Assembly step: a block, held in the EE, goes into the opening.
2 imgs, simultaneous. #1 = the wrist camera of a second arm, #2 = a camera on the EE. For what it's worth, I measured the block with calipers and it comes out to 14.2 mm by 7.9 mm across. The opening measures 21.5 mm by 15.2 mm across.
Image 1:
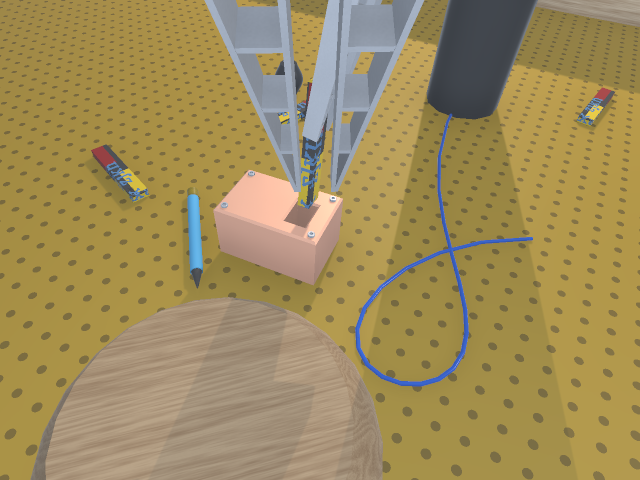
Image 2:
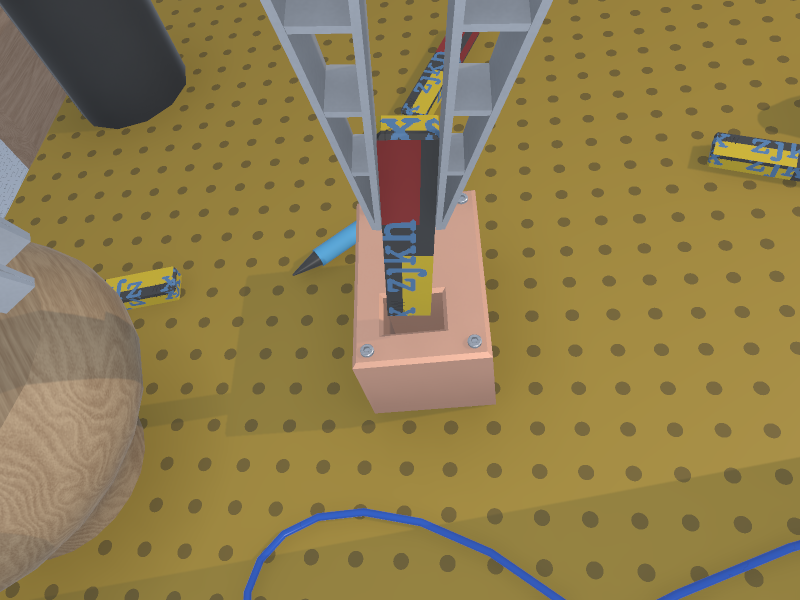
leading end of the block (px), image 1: (307, 202)
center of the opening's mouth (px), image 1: (301, 212)
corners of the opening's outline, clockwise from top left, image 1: (297, 199), (318, 205), (304, 226), (283, 219)
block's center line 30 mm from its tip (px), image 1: (311, 161)
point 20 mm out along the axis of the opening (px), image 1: (301, 189)
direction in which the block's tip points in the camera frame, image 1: [-0.09, 0.76, 0.64]
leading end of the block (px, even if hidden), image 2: (409, 307)
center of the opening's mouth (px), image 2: (412, 311)
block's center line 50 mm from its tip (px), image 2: (408, 209)
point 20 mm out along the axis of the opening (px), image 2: (404, 280)
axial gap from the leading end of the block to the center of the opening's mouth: 10.4 mm
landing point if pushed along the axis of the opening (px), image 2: (413, 322)
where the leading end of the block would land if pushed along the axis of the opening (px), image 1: (307, 214)

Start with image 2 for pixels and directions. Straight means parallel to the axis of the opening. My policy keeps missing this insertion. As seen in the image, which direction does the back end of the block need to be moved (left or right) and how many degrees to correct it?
Left, 7.8 degrees

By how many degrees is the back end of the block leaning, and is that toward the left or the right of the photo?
7.8°, toward the right.

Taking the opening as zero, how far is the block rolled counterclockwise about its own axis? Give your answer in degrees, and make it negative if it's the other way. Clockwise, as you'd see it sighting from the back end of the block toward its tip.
-1.1

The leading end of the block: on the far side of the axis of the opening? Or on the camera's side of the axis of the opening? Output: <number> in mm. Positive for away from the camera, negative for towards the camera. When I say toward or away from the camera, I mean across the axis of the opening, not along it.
-4.4

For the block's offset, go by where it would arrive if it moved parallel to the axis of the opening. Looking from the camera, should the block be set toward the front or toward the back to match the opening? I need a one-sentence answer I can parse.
It should be set toward the back.
